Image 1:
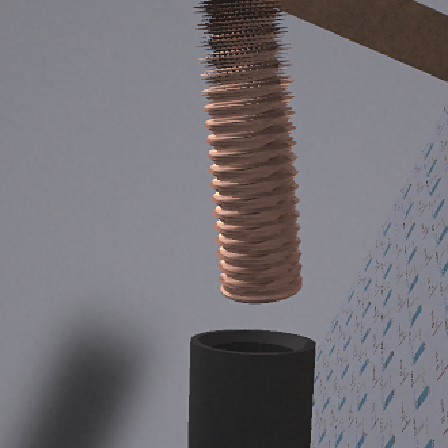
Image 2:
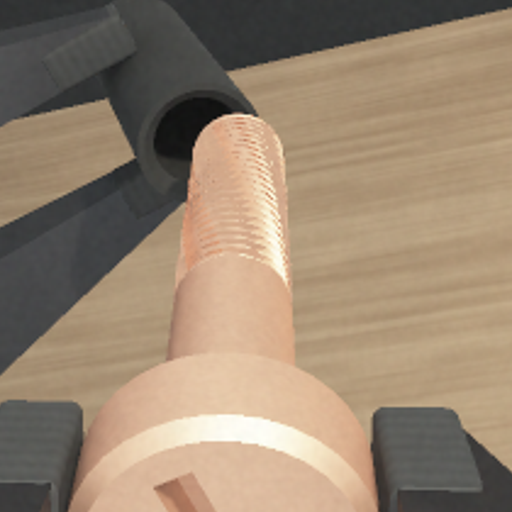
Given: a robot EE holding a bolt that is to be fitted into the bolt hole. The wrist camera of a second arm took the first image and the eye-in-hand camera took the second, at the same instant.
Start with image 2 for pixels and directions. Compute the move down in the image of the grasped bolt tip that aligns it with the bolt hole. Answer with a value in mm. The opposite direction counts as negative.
+1.0

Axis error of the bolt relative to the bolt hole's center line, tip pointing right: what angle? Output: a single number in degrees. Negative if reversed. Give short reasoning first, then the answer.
Tip at (238, 154)
50 mm back along its center line: (233, 296)
If it were straight, that would be at (331, 286)
The difference has a component of 95.1 px left
At about 7.24 px/mm, that's 95.1 / 7.24 = 13.1 mm
Its back end leans asin(13.1 / 50) = 15° that way, so its tip points right
So: +15

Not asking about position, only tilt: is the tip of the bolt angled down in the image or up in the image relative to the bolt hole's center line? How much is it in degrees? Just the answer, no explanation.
up, 1°
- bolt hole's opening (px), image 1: (253, 340)
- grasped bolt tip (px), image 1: (261, 289)
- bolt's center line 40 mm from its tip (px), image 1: (245, 64)
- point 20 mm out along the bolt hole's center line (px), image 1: (257, 231)
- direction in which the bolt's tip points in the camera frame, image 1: [0.06, 0.92, 0.39]
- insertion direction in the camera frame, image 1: [-0.04, 0.99, 0.15]
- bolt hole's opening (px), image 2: (200, 144)
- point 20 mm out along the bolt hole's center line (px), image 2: (227, 186)
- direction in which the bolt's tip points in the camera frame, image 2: [0.01, -0.34, 0.94]
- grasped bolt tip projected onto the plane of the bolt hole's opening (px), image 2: (225, 136)
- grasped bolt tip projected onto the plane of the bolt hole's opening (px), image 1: (259, 336)
